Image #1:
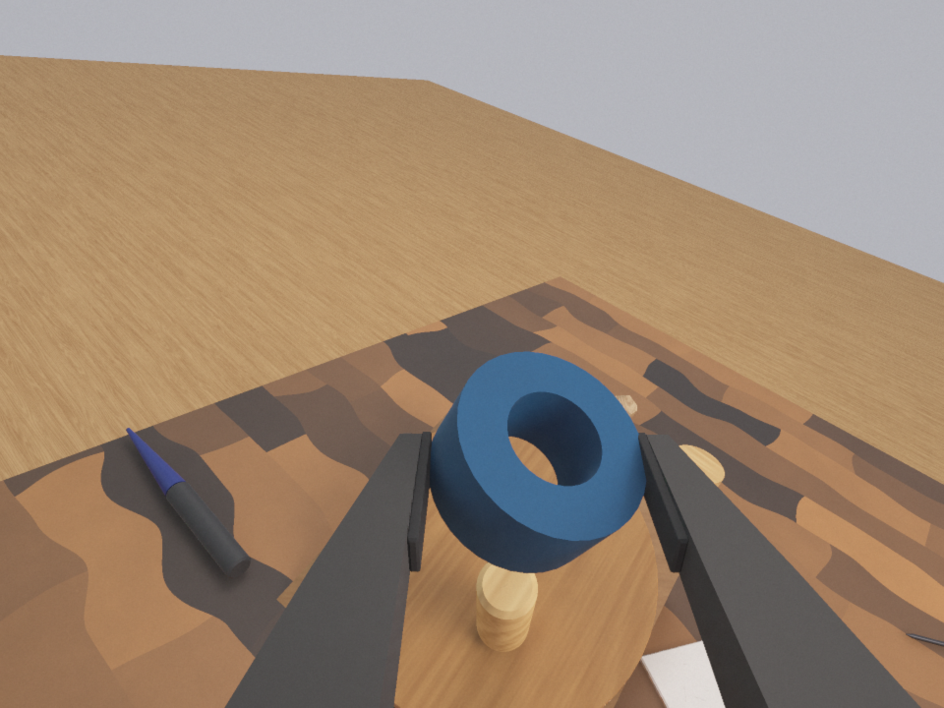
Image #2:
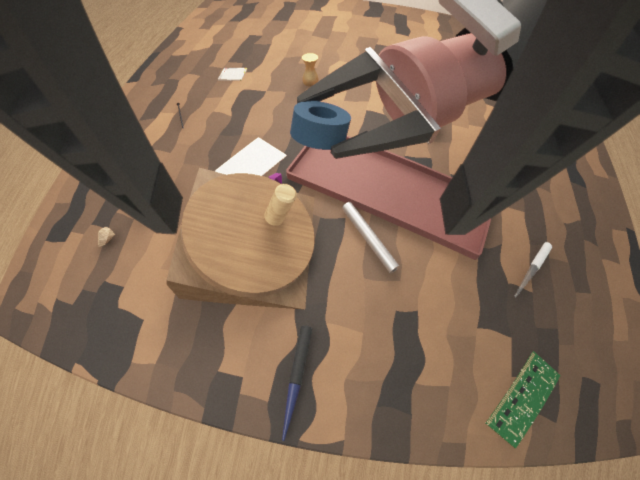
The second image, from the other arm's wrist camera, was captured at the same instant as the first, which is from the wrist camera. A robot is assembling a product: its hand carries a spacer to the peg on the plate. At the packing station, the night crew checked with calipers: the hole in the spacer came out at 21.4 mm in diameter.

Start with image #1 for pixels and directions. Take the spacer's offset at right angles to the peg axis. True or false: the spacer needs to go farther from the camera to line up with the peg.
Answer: True
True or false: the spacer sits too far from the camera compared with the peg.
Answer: False
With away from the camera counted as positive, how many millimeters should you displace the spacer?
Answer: 1.4 mm
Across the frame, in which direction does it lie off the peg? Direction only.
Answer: left
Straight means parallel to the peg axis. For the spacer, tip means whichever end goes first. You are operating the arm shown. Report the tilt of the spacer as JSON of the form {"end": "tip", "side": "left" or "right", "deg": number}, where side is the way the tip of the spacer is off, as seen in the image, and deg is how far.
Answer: {"end": "tip", "side": "left", "deg": 20}
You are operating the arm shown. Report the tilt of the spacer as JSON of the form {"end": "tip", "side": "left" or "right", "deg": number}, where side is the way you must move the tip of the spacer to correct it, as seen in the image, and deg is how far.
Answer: {"end": "tip", "side": "right", "deg": 20}
